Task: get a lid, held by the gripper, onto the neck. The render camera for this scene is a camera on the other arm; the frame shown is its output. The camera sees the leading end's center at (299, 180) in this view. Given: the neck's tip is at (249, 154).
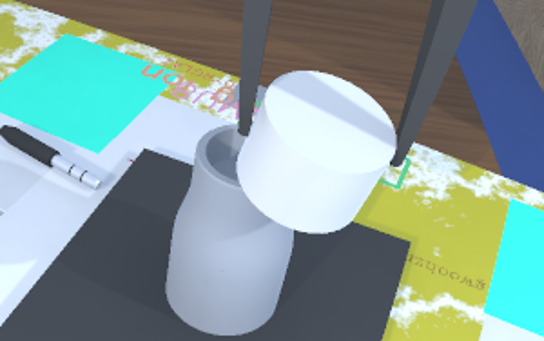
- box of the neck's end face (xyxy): [198, 124, 299, 188]
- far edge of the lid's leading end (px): (307, 138)
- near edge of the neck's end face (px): (240, 187)
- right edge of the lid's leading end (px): (359, 202)
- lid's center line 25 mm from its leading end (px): (326, 129)
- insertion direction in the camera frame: [-0.05, 0.79, 0.62]
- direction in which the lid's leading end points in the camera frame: [-0.21, 0.68, 0.70]
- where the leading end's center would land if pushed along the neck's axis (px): (295, 196)
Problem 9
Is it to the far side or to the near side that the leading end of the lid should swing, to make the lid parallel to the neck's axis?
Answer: near side
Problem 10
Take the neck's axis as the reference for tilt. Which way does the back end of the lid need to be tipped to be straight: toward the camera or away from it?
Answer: The back end needs to be tipped away from the camera.
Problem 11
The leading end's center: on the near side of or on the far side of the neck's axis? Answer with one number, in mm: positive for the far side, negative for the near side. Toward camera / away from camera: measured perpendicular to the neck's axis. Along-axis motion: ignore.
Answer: -17
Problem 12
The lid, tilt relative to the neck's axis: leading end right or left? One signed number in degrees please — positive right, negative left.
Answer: -10.4
